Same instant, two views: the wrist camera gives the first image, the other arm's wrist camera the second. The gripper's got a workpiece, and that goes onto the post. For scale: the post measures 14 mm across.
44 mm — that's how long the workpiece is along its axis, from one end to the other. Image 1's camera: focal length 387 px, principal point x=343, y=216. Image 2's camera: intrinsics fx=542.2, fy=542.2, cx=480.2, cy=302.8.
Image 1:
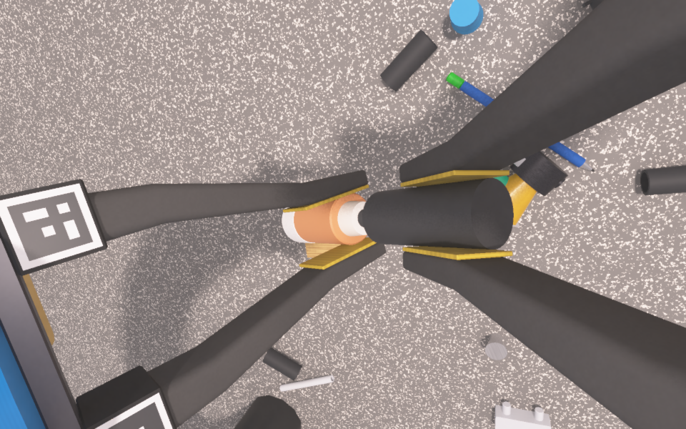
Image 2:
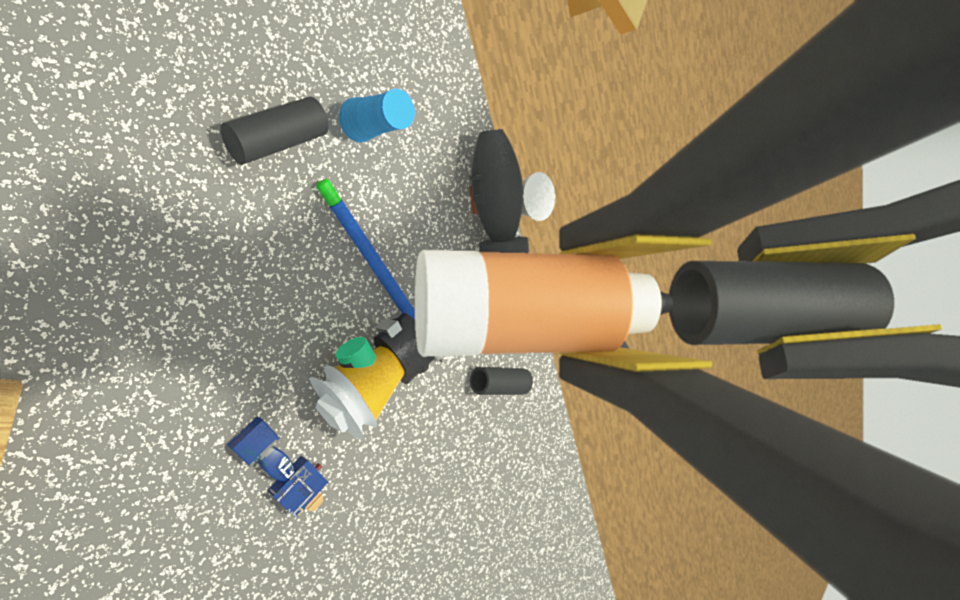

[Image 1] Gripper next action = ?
It's lined up and straight, so guide it straight on.
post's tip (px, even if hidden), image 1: x=373, y=217
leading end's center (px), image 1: x=382, y=217
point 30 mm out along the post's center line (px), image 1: x=437, y=215
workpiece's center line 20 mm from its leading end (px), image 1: x=425, y=216
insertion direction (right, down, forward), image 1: [-0.58, 0.02, 0.82]
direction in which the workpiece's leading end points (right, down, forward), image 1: [-0.58, 0.03, 0.82]
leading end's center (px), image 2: x=690, y=302
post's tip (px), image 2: x=667, y=303
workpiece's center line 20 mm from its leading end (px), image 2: x=769, y=302
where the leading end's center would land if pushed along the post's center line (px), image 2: x=668, y=302
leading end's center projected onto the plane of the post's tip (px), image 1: x=373, y=218
